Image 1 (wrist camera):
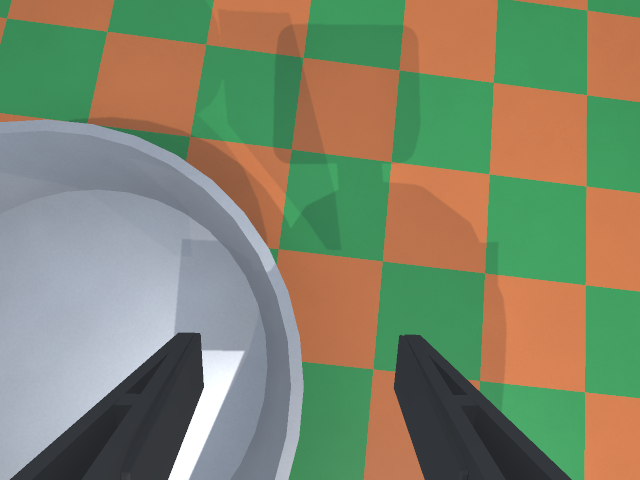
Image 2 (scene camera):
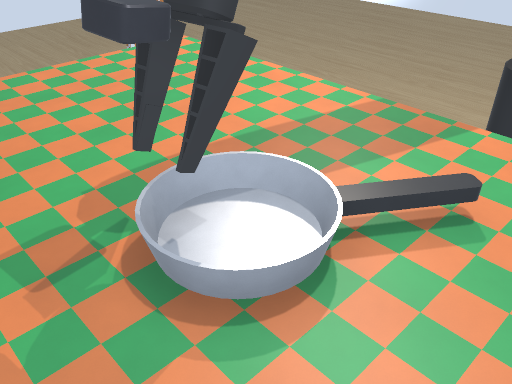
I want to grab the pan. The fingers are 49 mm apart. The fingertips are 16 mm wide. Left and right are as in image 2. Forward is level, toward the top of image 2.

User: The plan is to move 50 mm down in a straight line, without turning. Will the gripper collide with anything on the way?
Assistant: Yes
